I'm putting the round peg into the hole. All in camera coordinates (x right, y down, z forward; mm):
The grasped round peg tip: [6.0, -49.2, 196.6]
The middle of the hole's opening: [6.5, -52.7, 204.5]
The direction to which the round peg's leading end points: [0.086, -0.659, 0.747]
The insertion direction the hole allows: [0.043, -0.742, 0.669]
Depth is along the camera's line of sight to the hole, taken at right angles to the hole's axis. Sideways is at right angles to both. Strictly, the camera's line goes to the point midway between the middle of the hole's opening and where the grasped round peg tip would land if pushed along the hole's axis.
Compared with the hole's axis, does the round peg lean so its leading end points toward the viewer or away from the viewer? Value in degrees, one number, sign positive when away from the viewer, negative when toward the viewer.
+6
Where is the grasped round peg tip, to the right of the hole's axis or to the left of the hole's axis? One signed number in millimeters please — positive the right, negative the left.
-0.2
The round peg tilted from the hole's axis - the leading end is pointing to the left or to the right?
Right
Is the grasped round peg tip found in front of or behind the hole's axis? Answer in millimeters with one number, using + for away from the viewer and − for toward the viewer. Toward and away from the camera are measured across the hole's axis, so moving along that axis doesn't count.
-3.5
